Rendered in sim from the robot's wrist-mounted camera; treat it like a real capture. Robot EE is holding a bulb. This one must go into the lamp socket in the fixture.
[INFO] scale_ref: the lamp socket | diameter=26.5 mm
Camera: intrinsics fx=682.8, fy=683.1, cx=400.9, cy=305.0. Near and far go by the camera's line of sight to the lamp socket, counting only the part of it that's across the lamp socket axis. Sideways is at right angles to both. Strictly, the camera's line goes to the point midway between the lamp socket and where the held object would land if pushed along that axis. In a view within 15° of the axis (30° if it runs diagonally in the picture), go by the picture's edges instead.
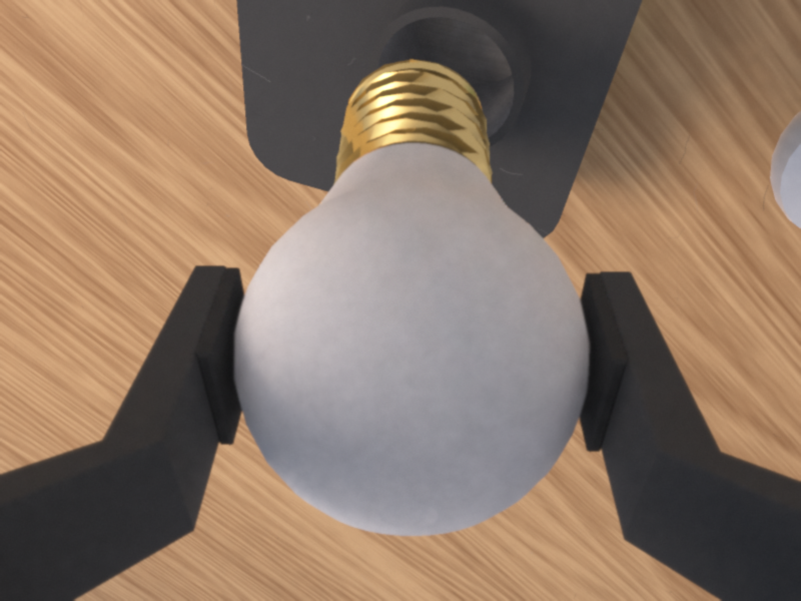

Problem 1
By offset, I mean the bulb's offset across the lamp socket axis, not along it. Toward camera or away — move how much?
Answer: 3.1 mm toward the camera.
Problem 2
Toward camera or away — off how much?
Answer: 3.1 mm away from the camera.
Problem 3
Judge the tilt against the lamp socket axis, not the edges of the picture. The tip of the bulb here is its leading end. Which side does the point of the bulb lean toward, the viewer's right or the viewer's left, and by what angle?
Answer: The viewer's left, 14°
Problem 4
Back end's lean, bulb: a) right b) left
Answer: a
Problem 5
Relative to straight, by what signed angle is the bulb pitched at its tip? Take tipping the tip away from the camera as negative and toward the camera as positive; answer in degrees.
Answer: -6°
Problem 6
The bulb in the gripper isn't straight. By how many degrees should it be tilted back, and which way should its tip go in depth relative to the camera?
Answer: 6°, tip toward the camera
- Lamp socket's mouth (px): [443, 87]
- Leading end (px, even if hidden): [414, 122]
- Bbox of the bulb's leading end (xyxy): [350, 62, 479, 175]
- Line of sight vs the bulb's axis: 32 degrees
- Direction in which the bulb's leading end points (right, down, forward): [0.02, -0.73, 0.68]
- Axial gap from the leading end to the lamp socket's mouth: 10.0 mm
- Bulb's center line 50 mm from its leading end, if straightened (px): [310, 319]
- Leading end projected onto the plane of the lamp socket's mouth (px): [429, 95]
